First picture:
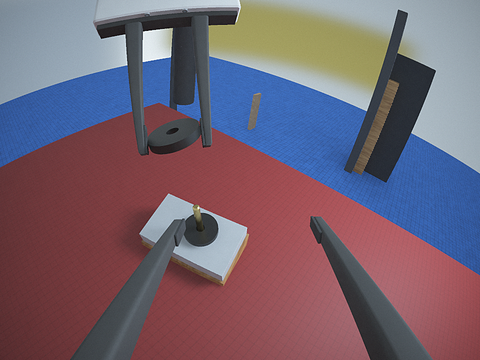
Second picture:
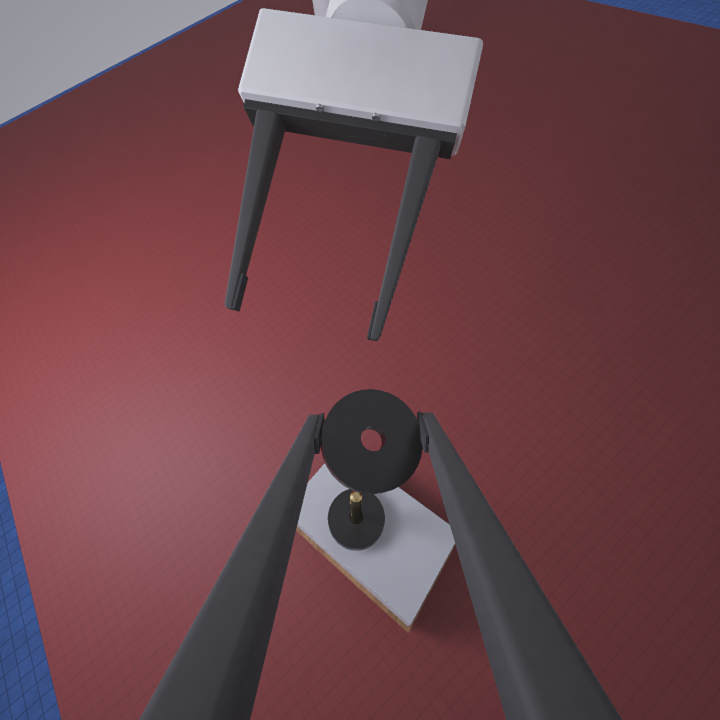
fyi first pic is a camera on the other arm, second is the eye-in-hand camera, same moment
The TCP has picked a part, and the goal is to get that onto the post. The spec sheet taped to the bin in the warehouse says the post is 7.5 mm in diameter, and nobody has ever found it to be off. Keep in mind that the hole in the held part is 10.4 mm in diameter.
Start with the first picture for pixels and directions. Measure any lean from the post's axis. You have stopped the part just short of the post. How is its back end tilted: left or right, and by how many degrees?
Left, 8°

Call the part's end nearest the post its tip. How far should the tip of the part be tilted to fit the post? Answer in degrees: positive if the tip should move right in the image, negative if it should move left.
-8°

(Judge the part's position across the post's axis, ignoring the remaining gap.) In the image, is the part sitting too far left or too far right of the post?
Left

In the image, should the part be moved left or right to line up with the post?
Right

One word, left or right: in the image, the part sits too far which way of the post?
left

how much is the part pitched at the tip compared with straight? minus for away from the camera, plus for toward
+17°

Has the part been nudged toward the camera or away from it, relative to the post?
Away from it

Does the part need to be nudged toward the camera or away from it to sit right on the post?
Toward it

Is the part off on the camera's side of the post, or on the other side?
the other side
